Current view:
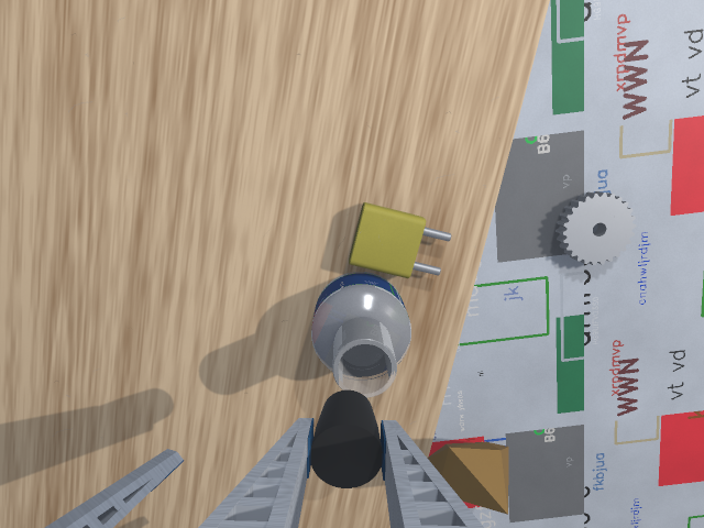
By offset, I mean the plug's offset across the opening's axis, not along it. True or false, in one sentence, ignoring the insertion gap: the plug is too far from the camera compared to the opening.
True, it is too far from the camera.

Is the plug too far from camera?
Yes

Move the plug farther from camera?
No

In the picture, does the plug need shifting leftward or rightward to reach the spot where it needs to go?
It needs shifting rightward.
